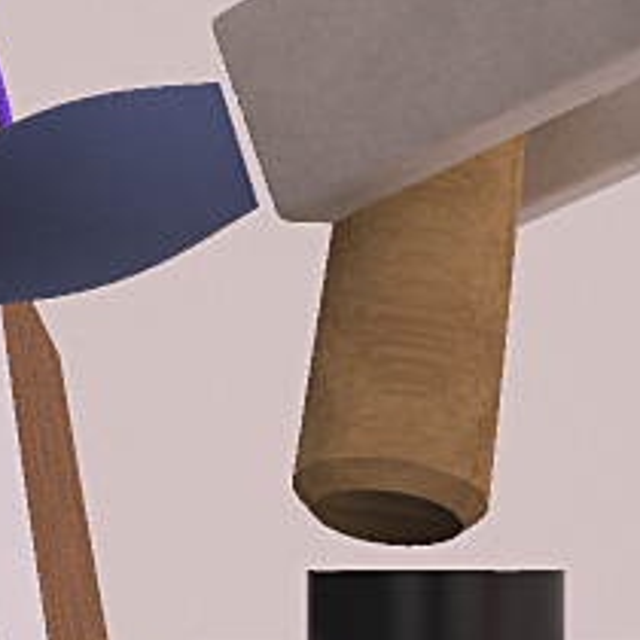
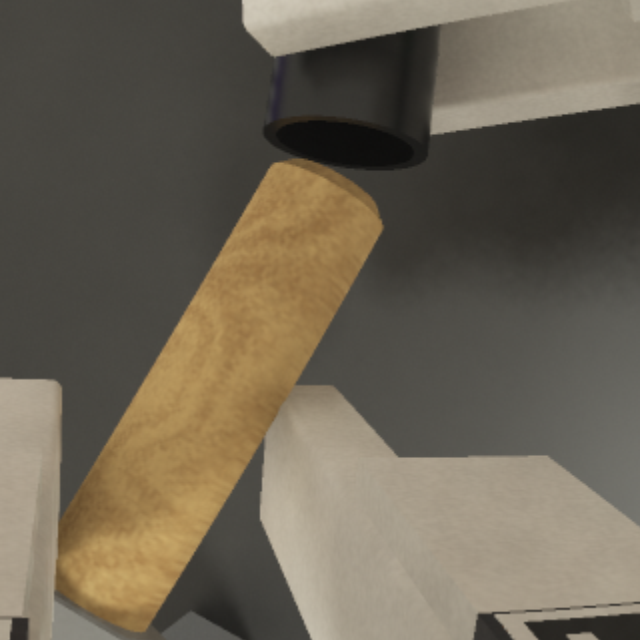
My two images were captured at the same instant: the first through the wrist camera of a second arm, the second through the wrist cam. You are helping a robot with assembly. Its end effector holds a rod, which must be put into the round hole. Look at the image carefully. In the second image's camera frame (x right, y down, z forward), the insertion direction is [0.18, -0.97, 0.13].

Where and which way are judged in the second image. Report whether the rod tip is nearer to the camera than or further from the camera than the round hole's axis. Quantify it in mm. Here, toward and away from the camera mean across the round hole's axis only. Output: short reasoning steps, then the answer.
The second image: tip at (333, 185), round hole at (345, 144)
The first image: tip at (387, 518), round hole at (436, 570)
Let g be the gap along the axis, d the offset away from the second image's camera, and s the offset to the right in the second image
s ≈ -0.7 mm
In the second image it looks 5.5 mm out along the axis: 0.96 g + 0.29 d = 5.5
In the first image it looks -4.2 mm across the axis (right is positive): -0.95 d - 0.3 s = -4.2
Solving: g = 4.3 mm, d = 4.6 mm
Answer: Further, 4.6 mm

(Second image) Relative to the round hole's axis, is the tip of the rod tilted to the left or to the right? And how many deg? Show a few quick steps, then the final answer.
Tip at (333, 185)
50 mm back along its center line: (140, 515)
If it were straight, that would be at (270, 564)
The difference has a component of 136.9 px to the left
At about 7.76 px/mm, that's 136.9 / 7.76 = 17.6 mm
Its tail end leans asin(17.6 / 50) = 21° that way, so its tip points to the right
Answer: Right, 21°

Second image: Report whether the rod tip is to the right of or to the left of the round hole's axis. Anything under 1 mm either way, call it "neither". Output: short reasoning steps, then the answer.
Tip at (333, 185), round hole at (345, 144)
Gap along the axis ≈ 4.4 mm
Pushed straight in, it lands at (338, 153)
Its miss has a component of 5.5 px to the left
Scale that way ≈ 7.57 px/mm
Offset = 5.5 / 7.57 = 0.7 mm
Answer: neither
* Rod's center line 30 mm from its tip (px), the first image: (425, 219)
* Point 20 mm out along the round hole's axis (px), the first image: (435, 333)
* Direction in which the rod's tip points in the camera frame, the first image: [-0.14, 0.93, -0.35]
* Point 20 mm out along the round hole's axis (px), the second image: (322, 296)
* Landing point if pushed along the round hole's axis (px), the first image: (387, 570)
